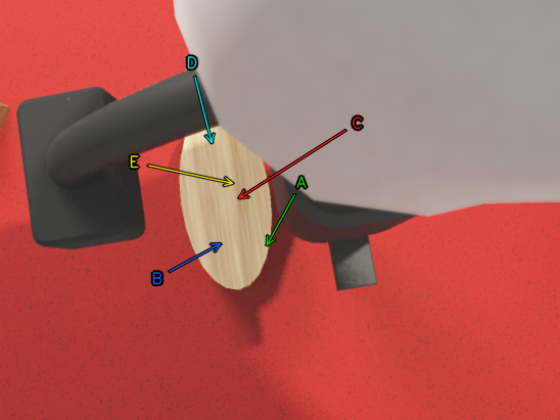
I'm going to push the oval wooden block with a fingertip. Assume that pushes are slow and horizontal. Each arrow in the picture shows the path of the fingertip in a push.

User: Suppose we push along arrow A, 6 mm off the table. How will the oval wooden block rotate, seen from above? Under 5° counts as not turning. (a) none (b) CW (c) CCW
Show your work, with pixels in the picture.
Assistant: The push goes from [294, 194] to [267, 244].
In the picture, it goes mostly down.
The center of mass is at [226, 202].
The push's line passes right of the center of mass.
Pushing down, right of the center of mass, turns it clockwise.
Answer: b
